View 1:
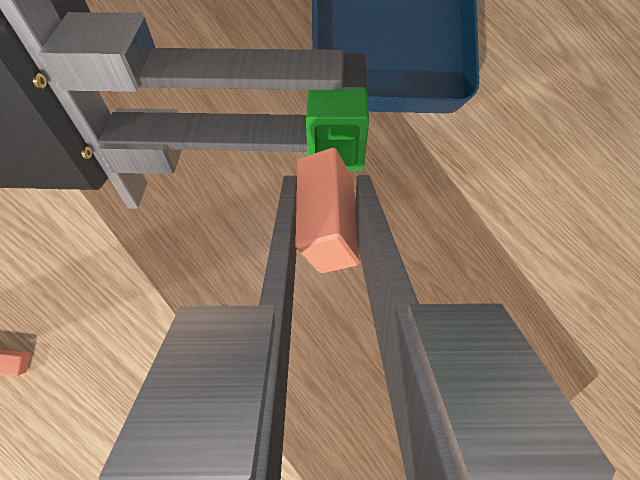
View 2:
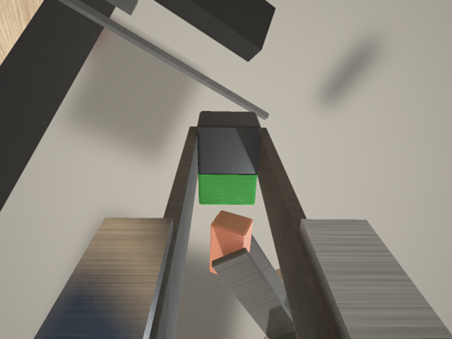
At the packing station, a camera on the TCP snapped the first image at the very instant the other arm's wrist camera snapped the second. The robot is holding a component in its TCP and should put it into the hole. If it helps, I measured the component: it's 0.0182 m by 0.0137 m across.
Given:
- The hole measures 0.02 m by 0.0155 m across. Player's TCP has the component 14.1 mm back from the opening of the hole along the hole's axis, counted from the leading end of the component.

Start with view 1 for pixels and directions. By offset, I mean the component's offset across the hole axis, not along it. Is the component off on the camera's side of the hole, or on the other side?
the camera's side
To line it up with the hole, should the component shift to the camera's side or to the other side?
the other side
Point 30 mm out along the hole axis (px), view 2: [225, 241]
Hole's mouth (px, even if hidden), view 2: [226, 192]
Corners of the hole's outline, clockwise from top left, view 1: [314, 124], [360, 124], [357, 166], [315, 166]
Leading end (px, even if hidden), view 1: [326, 169]
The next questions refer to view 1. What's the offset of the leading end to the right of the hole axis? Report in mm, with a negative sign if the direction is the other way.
-3.6
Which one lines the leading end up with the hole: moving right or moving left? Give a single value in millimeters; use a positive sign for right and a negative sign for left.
3.6
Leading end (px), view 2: [232, 221]
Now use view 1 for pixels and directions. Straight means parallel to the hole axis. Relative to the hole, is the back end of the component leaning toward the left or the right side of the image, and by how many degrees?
Toward the right side, 2 degrees
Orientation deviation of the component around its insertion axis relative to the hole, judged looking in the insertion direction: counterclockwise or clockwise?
counterclockwise
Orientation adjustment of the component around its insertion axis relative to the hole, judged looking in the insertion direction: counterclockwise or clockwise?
clockwise
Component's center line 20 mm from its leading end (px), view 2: [230, 250]
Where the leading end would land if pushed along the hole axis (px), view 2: [233, 196]
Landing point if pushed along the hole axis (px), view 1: [326, 139]
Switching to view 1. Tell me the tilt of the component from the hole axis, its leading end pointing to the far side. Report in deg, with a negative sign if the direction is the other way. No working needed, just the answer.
-1
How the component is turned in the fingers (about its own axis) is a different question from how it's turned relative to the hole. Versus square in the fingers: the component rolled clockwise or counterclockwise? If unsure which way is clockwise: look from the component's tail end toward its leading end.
Counterclockwise
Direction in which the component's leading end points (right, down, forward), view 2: [0.04, -0.87, -0.49]
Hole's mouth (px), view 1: [336, 146]
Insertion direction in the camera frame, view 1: [0.03, -0.83, 0.56]
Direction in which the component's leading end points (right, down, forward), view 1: [-0.01, -0.84, 0.54]
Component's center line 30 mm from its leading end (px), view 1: [328, 246]
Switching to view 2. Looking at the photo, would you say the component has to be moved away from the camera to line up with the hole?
Yes
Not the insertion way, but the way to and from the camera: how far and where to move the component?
3.4 mm farther from the camera
